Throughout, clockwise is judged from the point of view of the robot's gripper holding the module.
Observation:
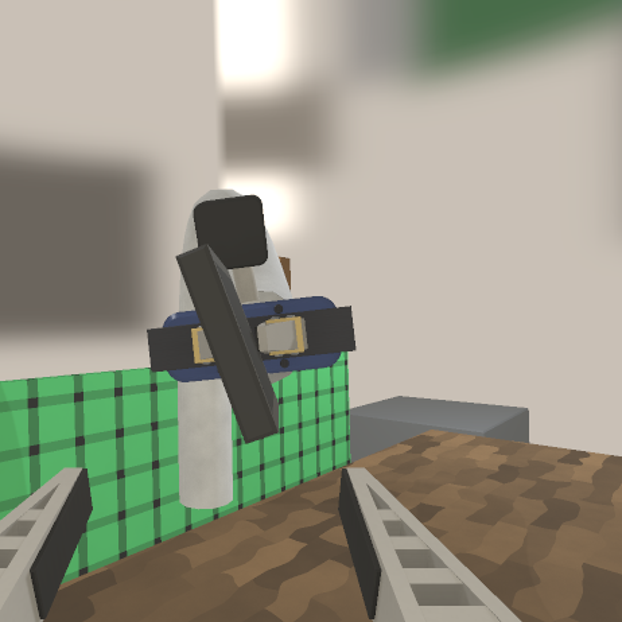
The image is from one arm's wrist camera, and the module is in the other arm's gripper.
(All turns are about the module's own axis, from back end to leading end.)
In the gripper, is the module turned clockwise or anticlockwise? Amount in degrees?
Clockwise, 14.4 degrees
